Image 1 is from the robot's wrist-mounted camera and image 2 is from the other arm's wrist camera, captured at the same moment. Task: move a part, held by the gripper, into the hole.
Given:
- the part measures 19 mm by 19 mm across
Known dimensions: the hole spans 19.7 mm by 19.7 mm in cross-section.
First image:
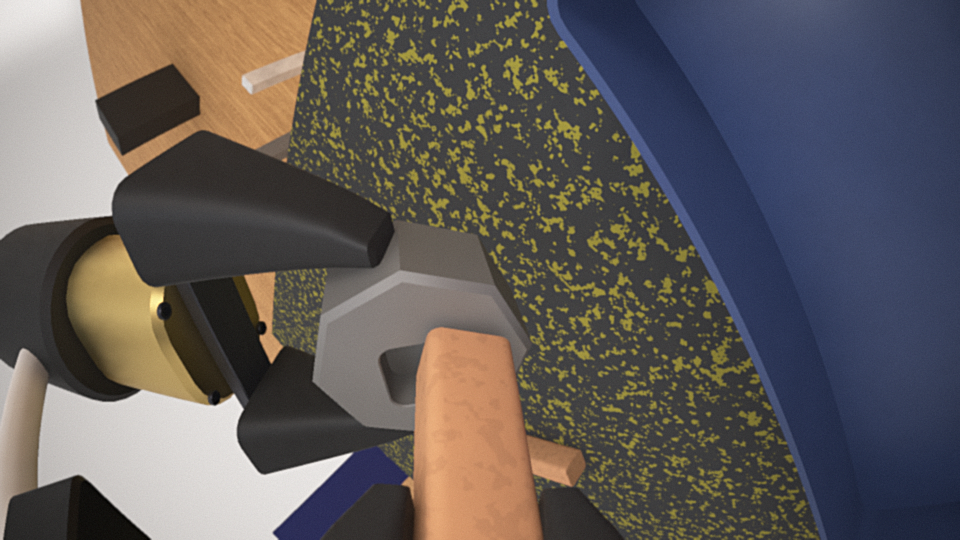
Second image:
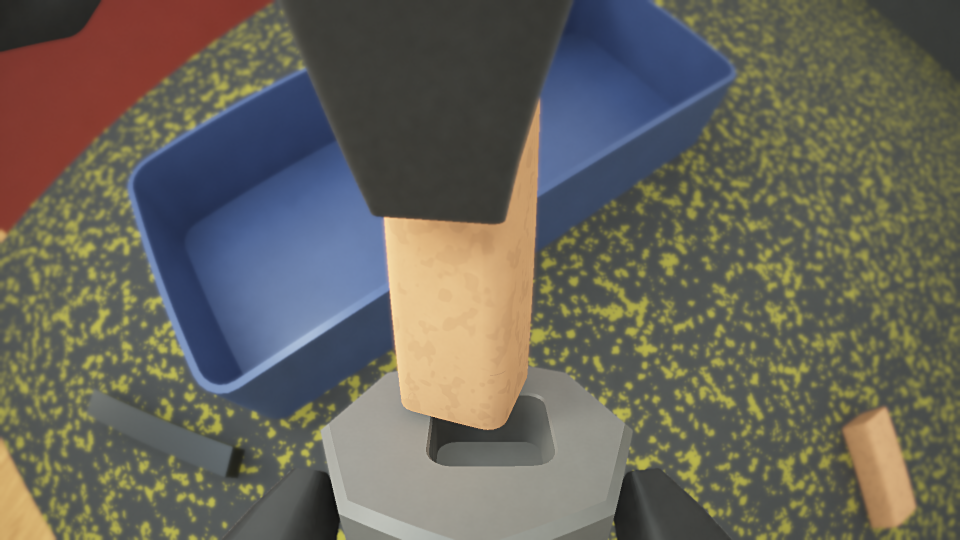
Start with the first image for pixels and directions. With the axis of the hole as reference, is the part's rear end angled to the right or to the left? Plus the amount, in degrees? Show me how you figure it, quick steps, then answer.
Tip at [462, 361]
30 mm back along its center line: [469, 472]
If it were straight, that would be at [486, 470]
The difference has a component of 17.0 px to the left
At about 5.38 px/mm, that's 17.0 / 5.38 = 3.2 mm
Its rear end leans asin(3.2 / 30) = 6° that way, so its tip points to the right
Answer: 6 deg left

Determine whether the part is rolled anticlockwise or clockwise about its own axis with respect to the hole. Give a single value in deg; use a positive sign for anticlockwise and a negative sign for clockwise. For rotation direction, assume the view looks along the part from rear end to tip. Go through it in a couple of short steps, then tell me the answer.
Across its tip, its midline runs from [423, 355] to [499, 366]
Matched to the hole, that would run from [423, 365] to [501, 356]
So it's rolled about 20° clockwise
Answer: -20

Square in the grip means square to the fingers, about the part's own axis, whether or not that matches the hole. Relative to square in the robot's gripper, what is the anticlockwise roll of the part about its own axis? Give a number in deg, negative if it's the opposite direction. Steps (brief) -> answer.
Across its tip, its midline runs from [423, 355] to [499, 366]
Square in the fingers, that would run from [422, 362] to [501, 359]
So it's rolled about 14° clockwise
Answer: -14

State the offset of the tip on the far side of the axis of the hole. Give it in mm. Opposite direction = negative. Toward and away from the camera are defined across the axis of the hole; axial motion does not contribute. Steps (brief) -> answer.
The first image: tip at [462, 361], hole at [426, 375]
The second image: tip at [466, 389], hole at [491, 425]
Let g be the gap along the axis, d the offset away from the first image's camera, and s the offset to the right in the first image
s ≈ 8.8 mm
In the first image it looks -2.2 mm out along the axis: 0.72 g + 0.7 d - 0.04 s = -2.2
In the second image it looks -4.6 mm across the axis (right is positive): 1.0 d - 0.02 s = -4.6
Solving: g = 1.7 mm, d = -4.4 mm
Answer: -4.4

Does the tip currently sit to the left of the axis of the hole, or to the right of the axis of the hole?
Right

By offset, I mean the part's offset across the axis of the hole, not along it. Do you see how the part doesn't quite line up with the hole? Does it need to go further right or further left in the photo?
It needs to go further left.

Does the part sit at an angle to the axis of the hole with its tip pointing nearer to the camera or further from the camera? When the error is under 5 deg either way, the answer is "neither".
neither
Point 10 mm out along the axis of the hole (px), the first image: [430, 407]
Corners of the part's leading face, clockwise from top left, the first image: [431, 325], [511, 338], [489, 391], [416, 381]
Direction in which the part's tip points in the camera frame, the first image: [-0.07, -0.56, 0.83]
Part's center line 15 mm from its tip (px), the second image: [465, 317]
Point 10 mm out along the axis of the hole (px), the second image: [492, 374]
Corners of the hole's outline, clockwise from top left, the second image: [436, 393], [543, 393], [558, 462], [426, 464]
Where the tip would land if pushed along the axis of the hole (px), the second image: [466, 396]
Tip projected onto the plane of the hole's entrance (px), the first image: [461, 356]

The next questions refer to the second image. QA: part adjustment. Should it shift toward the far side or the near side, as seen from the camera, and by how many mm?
Near side, 8.8 mm

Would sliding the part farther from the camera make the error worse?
Yes
